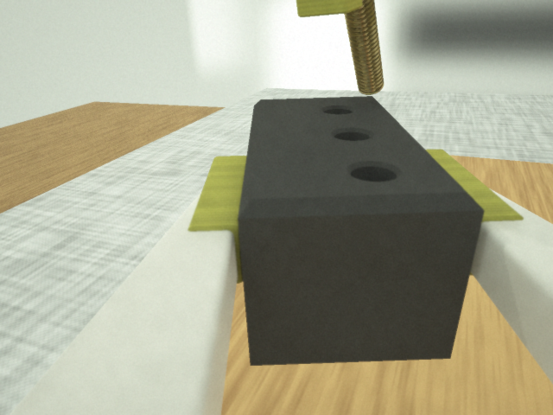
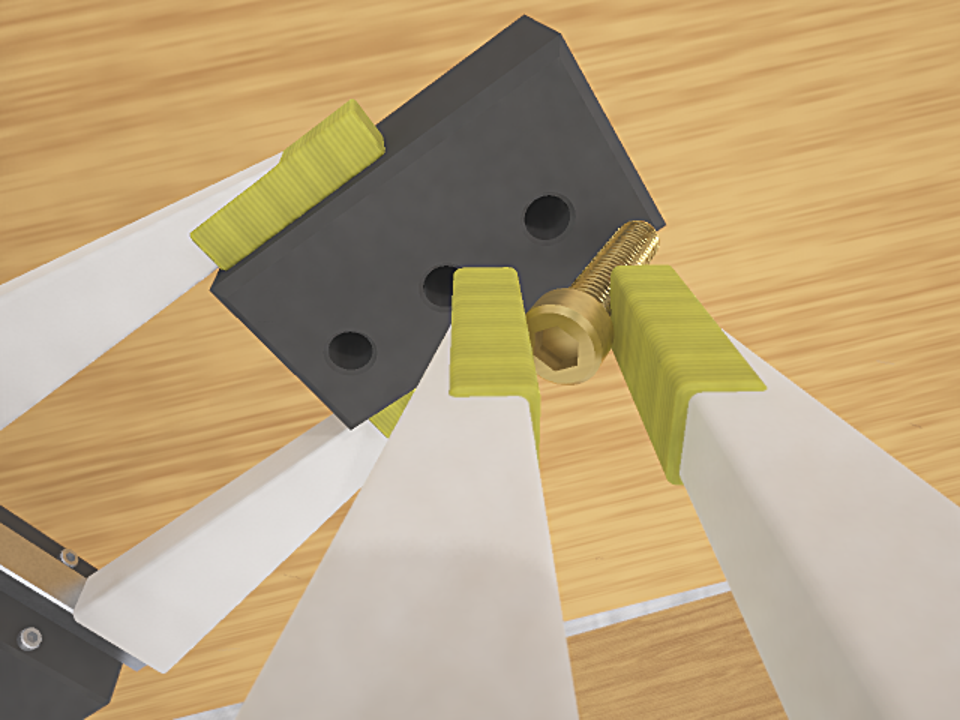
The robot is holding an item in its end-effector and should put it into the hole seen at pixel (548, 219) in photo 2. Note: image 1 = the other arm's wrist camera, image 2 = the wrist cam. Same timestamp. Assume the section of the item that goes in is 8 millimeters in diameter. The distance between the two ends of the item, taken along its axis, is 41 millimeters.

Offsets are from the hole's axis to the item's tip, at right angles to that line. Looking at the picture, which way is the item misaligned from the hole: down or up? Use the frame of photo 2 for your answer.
Down
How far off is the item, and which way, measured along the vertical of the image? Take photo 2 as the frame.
3.2 mm toward the bottom
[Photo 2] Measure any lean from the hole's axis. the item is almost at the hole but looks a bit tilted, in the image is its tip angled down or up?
its tip is angled up.
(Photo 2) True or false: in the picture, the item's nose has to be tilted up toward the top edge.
False
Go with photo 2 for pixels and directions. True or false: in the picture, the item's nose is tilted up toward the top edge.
True
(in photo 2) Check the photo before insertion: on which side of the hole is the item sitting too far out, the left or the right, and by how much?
The right, 15.6 mm
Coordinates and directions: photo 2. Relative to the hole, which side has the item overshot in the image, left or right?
Right
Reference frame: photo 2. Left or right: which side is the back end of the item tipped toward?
Left
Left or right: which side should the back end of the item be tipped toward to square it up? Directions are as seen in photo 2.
Right
